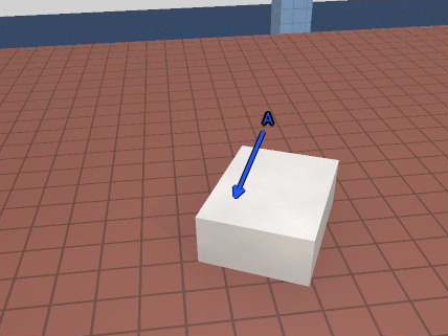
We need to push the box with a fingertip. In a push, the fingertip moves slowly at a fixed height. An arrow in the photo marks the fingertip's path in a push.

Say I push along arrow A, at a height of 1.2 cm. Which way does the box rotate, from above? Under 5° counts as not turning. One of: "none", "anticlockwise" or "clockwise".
anticlockwise
